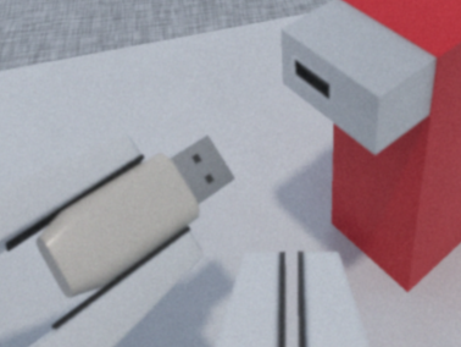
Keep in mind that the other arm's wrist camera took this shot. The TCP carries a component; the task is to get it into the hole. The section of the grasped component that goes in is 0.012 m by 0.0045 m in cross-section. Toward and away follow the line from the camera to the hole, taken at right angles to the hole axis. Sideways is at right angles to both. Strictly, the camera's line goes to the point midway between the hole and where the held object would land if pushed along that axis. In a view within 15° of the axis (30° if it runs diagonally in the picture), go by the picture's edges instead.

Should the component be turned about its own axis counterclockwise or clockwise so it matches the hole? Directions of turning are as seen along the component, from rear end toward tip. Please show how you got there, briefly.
Across its tip, its midline runs from (204, 137) to (232, 180)
Matched to the hole, that would run from (202, 145) to (235, 172)
So it's rolled about 36° clockwise
=> Counterclockwise

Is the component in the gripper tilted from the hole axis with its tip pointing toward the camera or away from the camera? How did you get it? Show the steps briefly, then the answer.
If it were straight, the component would be seen about 69° from end-on
It's seen about 63° from end-on
Its rear end leans 69 - 63 = 6° toward the camera, so its tip points away from the camera
=> Away

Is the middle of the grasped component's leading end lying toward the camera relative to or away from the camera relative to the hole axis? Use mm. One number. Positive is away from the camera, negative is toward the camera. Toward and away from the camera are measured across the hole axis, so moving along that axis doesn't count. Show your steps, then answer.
Tip at (218, 158), hole at (312, 79)
Gap along the axis ≈ 27.7 mm
Pushed straight in, it lands at (306, 102)
Its miss has a component of 17.6 px away from the camera
Scale that way ≈ 1.96 px/mm
Offset = 17.6 / 1.96 = 9.0 mm
=> 9.0
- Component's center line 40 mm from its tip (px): (64, 260)
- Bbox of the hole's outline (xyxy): [294, 58, 330, 100]
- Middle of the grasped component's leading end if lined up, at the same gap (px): (221, 135)
